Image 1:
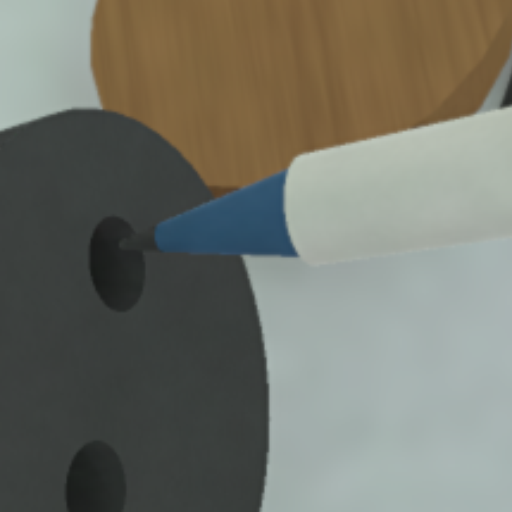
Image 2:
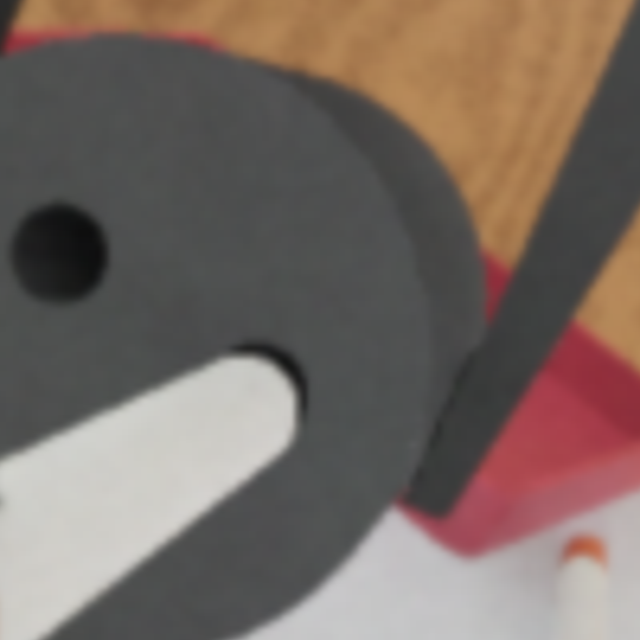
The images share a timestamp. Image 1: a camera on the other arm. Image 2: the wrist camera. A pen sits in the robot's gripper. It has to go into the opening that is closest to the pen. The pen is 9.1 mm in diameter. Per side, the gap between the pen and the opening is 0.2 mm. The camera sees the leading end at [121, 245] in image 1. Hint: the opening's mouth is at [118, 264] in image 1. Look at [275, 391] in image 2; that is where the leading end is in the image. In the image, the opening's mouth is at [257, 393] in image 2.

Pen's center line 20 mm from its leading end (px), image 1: [321, 208]
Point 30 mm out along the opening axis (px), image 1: [440, 210]
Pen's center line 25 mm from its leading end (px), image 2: [229, 419]
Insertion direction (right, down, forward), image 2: [0.26, -0.19, 0.95]
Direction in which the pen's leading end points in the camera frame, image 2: [0.26, -0.19, 0.95]
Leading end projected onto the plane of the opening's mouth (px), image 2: [277, 390]
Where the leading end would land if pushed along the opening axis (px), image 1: [111, 246]
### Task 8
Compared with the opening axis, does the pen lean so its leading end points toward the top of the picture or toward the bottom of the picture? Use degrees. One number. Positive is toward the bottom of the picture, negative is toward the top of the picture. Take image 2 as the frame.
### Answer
0
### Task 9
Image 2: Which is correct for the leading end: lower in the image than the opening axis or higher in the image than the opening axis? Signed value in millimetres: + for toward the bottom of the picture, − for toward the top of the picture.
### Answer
-0.3
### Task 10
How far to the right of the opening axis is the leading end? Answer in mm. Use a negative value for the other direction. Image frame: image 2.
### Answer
1.9
